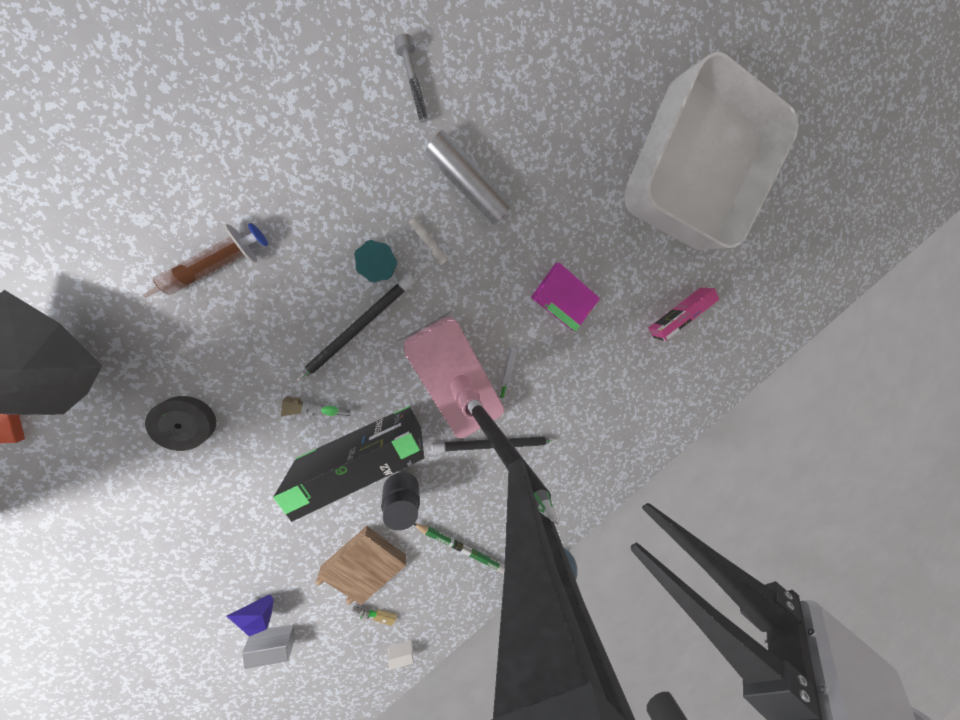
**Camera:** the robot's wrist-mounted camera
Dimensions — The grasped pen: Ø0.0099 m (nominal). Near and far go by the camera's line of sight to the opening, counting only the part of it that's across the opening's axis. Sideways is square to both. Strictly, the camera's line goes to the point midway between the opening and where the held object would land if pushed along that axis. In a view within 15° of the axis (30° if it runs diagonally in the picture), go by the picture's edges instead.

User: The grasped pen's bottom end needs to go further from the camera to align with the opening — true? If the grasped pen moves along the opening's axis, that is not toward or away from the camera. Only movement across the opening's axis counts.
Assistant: yes
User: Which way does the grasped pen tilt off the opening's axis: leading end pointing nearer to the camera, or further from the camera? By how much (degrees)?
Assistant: 3° further
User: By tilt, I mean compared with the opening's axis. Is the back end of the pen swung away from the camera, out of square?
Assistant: No
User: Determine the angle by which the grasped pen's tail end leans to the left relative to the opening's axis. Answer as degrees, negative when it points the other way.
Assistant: -3
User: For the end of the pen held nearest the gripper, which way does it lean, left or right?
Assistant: right
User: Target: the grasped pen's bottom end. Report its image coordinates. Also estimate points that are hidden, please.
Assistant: (473, 405)
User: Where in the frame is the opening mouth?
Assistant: (473, 409)
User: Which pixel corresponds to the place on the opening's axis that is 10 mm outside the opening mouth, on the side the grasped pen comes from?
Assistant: (475, 414)
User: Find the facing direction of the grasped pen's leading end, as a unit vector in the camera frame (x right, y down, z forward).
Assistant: [-0.23, -0.18, 0.96]
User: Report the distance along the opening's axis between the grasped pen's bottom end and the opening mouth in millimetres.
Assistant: 3.4 mm
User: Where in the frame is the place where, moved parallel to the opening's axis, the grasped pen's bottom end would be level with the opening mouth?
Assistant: (473, 404)
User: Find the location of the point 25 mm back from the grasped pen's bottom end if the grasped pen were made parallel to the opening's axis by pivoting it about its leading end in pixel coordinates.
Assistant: (480, 418)
